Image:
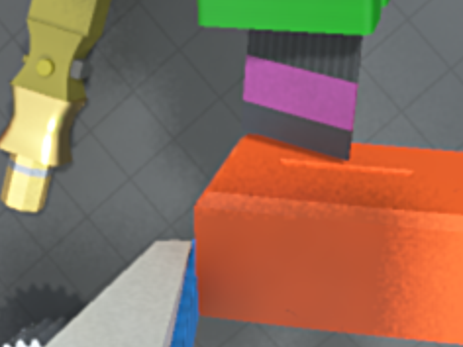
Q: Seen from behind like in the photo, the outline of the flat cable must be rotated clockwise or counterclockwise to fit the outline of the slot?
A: counterclockwise
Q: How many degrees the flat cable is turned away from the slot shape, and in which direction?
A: 19° clockwise
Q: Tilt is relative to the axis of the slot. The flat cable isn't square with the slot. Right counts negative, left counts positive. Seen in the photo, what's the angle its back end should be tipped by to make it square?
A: 3°
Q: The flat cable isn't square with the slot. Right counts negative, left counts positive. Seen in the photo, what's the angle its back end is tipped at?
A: -3°
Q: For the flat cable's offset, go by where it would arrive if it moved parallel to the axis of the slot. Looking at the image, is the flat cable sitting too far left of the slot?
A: Yes
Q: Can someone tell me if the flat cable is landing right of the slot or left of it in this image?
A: It's landing left of it.
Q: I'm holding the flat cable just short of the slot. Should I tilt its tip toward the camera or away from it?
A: Toward the camera.
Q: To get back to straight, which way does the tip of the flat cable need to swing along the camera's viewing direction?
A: Toward the camera
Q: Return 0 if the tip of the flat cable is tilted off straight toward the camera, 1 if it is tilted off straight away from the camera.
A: 1
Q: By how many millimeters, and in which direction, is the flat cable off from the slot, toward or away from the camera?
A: 1 mm away from the camera
